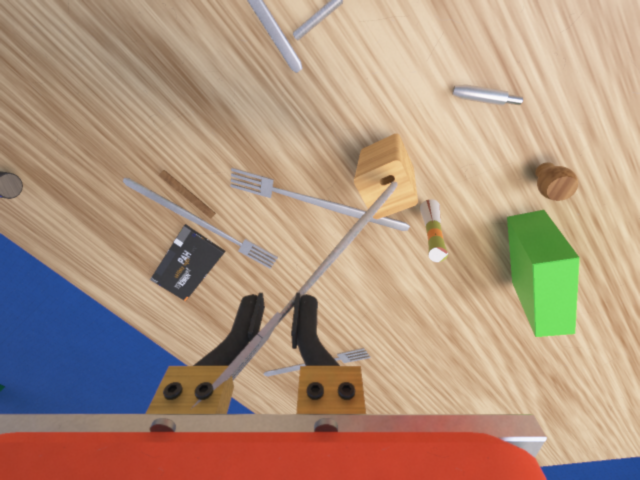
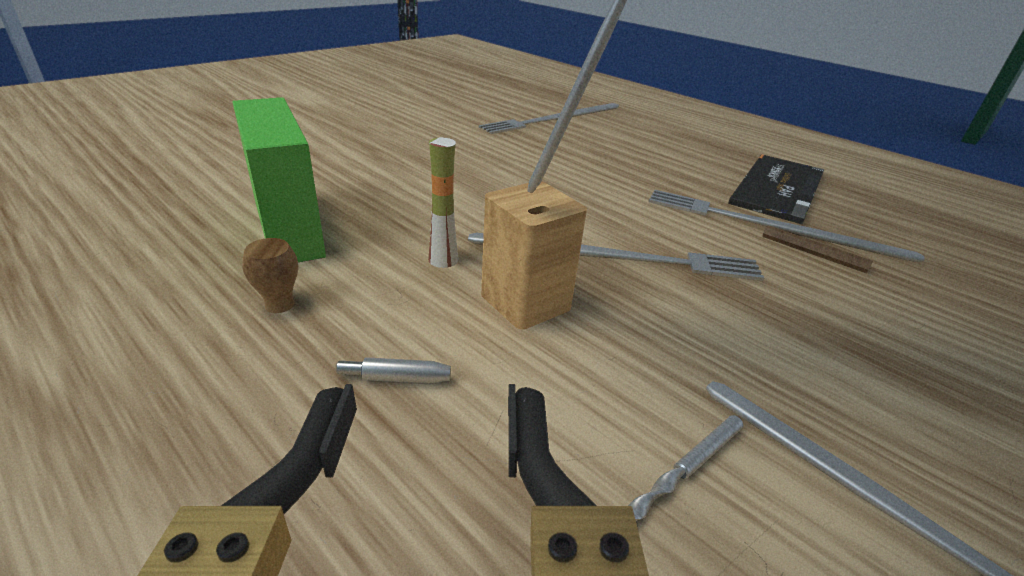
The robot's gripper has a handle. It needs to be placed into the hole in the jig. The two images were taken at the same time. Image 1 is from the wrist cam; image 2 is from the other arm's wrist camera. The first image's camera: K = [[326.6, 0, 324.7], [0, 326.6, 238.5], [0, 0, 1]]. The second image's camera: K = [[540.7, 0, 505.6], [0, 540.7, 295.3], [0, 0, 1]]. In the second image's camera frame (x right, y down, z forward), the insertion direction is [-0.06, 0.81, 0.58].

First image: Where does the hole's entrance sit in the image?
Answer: [387, 180]

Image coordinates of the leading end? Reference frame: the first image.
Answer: [394, 185]

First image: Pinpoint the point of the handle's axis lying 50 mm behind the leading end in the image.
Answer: [361, 223]

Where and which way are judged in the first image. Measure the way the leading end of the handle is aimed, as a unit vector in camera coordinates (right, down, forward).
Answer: [0.49, -0.50, 0.71]

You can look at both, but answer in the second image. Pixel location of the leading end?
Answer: [530, 190]

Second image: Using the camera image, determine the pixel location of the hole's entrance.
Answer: [538, 210]

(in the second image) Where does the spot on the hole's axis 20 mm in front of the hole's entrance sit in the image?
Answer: [543, 164]

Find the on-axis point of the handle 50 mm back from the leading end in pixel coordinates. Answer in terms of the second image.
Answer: [587, 70]

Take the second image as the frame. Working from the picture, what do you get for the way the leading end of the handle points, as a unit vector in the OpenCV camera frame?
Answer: [-0.39, 0.77, 0.51]

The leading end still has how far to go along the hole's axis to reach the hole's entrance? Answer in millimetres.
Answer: 9.5 mm

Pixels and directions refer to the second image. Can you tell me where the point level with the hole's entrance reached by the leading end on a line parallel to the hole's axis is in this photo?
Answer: [528, 211]

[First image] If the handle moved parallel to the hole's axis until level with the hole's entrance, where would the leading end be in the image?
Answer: [394, 178]

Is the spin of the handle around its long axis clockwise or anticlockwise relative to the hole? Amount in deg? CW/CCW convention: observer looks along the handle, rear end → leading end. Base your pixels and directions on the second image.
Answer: Anticlockwise, 36.0°

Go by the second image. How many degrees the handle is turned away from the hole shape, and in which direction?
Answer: 36.0° counterclockwise

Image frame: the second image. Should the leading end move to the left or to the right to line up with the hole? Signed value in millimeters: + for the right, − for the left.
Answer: 4.1

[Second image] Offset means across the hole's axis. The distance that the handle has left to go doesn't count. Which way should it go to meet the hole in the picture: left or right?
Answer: Right

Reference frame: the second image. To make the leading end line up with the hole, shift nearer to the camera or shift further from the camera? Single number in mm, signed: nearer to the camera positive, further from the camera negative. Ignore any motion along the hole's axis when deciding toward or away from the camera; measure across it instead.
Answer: -2.3

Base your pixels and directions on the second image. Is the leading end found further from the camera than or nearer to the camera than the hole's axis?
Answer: Nearer

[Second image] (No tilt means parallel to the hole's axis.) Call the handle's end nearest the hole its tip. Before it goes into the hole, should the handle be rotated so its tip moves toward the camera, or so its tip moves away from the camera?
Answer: It should be rotated so its tip moves away from the camera.

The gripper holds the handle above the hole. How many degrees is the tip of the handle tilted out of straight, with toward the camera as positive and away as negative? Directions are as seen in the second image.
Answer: +3.6°

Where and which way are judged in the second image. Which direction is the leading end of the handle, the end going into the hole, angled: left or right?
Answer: left

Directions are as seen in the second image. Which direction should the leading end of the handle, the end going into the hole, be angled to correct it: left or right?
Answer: right

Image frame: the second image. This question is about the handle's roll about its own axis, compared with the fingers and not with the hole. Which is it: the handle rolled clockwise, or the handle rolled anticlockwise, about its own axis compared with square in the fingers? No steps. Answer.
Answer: Clockwise

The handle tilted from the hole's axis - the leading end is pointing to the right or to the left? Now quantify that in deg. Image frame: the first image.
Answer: Right, 19.2°

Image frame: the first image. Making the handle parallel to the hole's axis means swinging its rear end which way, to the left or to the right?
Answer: Right

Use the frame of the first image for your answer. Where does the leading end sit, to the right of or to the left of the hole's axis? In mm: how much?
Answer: Right, 4.6 mm

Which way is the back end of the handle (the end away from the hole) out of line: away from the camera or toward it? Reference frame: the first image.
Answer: Toward it

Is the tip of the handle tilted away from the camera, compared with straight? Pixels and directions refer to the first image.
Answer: Yes
